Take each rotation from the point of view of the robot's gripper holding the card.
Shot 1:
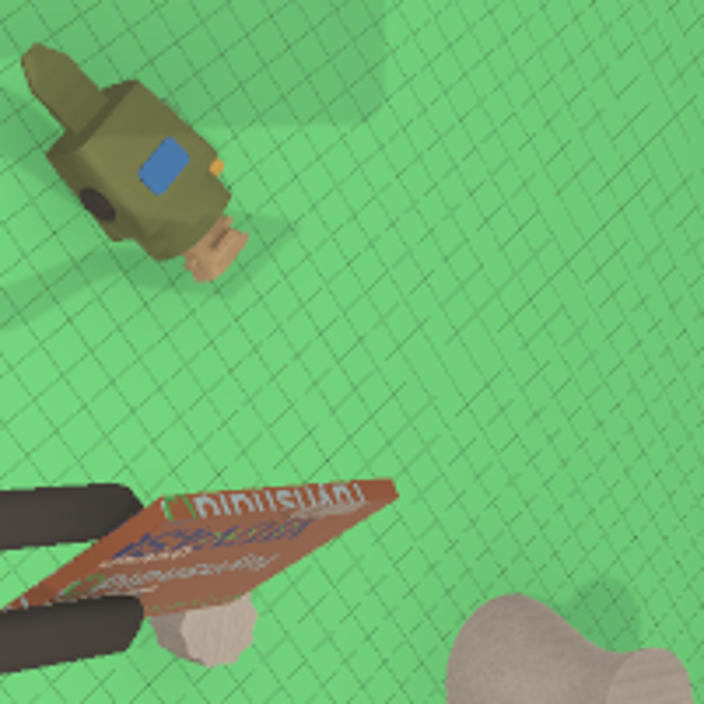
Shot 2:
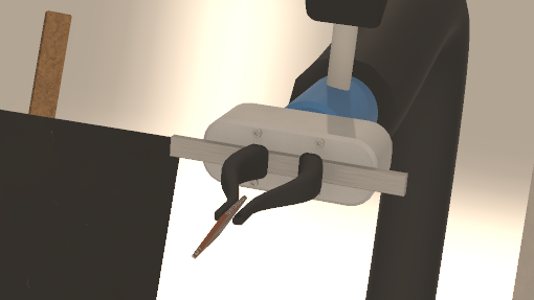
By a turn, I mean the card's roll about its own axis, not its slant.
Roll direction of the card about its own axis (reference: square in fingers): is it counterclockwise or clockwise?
counterclockwise

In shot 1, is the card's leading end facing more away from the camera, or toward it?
away
